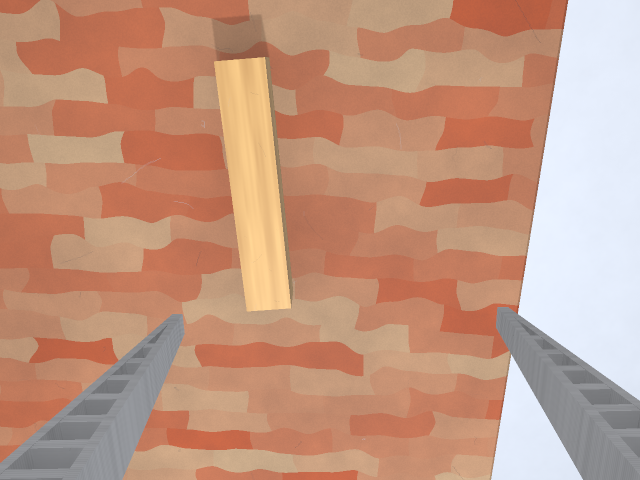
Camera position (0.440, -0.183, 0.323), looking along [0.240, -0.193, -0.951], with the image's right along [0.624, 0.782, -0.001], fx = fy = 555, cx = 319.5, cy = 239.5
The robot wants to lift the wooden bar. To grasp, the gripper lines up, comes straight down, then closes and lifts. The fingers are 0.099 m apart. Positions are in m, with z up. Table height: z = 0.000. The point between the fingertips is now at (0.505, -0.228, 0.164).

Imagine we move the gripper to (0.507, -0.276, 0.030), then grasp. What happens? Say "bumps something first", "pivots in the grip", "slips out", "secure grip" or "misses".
misses

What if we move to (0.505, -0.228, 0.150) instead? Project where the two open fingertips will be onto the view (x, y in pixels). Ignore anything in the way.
(193, 304) and (483, 298)

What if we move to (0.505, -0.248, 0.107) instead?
(180, 289) and (415, 284)

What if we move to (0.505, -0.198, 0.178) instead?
(248, 287) and (600, 279)

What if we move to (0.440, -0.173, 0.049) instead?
(232, 48) and (444, 43)

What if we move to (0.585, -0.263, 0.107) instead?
(274, 434) and (488, 430)

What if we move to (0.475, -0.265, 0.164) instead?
(31, 323) and (343, 317)

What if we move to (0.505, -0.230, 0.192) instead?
(153, 375) and (521, 367)

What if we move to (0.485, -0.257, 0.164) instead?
(74, 332) and (385, 326)
